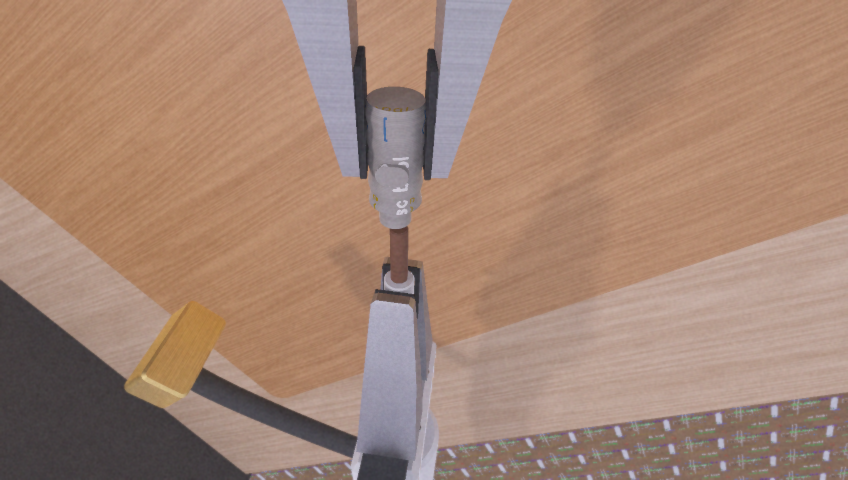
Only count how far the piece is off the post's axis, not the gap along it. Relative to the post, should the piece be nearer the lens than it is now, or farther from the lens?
Farther
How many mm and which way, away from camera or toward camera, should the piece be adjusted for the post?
3.4 mm away from the camera.
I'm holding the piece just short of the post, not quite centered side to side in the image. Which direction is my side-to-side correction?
Rightward.
